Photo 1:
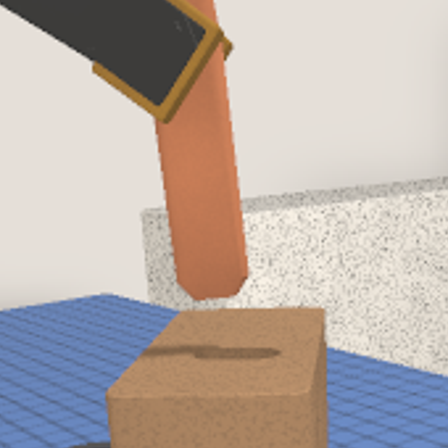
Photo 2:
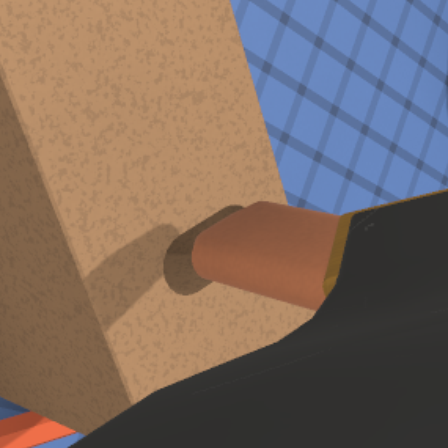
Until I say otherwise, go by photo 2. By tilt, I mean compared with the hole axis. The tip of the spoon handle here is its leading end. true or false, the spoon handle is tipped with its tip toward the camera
false
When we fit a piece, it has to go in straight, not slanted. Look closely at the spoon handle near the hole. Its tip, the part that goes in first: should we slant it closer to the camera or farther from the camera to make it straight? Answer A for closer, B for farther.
A
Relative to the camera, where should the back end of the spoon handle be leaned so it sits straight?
Away from the camera
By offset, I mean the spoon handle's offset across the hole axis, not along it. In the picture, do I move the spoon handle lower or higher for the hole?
Move it lower in the picture.
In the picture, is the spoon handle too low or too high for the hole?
It's too high in the picture.
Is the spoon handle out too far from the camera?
No
